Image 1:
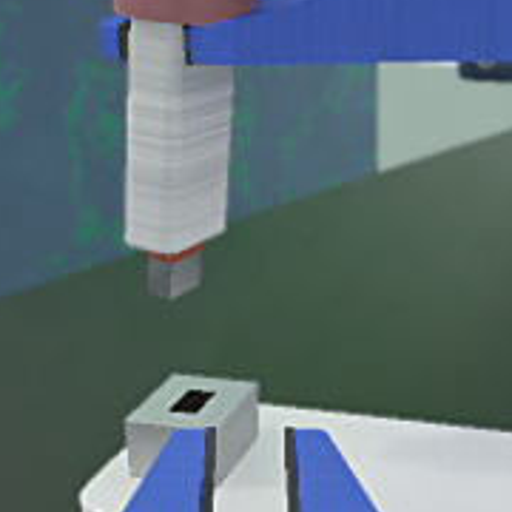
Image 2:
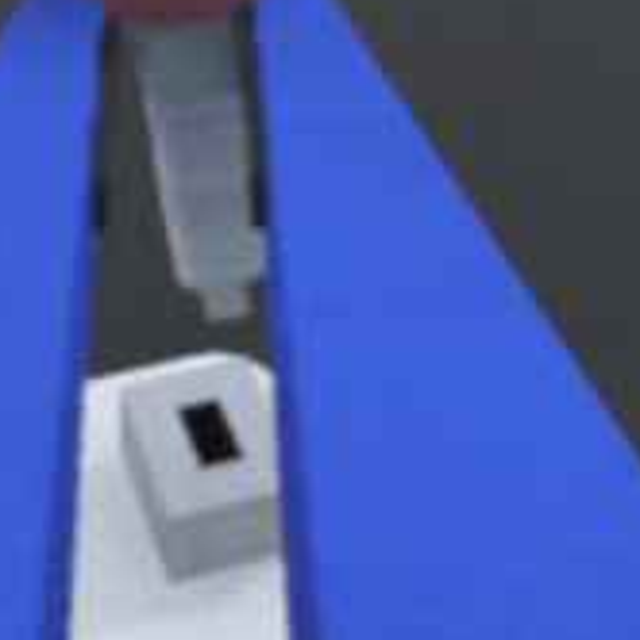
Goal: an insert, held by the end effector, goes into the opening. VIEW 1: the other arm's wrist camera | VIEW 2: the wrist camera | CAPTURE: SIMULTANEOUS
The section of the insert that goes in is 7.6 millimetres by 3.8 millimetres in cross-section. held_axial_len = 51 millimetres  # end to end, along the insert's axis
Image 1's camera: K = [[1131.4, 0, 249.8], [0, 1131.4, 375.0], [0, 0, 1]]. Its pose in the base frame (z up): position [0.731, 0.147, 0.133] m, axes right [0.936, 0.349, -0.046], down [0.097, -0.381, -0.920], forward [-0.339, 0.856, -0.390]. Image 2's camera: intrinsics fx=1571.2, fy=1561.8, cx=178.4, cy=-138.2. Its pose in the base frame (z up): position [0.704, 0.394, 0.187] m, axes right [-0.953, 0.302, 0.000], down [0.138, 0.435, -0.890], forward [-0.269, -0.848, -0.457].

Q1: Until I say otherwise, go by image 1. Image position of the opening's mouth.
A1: (192, 401)

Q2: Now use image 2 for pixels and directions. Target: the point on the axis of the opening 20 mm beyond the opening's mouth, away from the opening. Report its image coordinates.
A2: (211, 280)

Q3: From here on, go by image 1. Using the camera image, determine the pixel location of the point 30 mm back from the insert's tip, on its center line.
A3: (182, 76)

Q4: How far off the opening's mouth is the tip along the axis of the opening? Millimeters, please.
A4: 17.8 mm

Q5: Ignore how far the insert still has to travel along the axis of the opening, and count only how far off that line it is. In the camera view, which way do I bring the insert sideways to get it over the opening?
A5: To the right

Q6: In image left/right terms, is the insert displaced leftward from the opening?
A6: Yes

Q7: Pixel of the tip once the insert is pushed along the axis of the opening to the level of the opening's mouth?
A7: (182, 402)

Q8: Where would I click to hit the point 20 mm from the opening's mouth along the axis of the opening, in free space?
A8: (183, 273)

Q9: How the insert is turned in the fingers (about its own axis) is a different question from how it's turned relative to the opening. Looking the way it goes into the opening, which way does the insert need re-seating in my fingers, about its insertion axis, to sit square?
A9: Clockwise

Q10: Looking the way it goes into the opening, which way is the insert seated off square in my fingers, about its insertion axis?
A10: Counterclockwise

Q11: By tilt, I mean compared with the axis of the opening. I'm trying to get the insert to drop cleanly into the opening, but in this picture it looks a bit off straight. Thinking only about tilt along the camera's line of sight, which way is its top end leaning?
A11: Toward the camera

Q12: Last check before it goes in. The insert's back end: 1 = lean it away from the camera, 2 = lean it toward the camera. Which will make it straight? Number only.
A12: 1

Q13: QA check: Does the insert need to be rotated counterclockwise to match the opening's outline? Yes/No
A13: Yes

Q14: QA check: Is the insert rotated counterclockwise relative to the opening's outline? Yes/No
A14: No

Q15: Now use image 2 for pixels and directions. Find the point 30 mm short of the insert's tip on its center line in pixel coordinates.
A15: (186, 37)

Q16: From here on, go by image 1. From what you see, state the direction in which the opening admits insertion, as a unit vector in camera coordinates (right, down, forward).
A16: [0.05, 0.92, 0.39]

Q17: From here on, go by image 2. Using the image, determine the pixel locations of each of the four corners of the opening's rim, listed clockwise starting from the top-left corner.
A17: (175, 407), (218, 397), (245, 458), (201, 470)

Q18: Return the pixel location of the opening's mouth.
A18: (209, 432)

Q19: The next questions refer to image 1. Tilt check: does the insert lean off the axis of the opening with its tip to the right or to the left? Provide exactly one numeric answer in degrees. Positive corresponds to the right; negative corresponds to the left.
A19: -6

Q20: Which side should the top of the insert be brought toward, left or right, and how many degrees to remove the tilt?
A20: Left, 6°

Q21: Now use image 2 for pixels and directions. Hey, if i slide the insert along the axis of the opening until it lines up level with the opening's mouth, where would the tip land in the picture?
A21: (220, 425)

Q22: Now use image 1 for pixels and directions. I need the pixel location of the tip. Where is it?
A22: (173, 288)

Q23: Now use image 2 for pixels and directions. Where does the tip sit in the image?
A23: (222, 290)
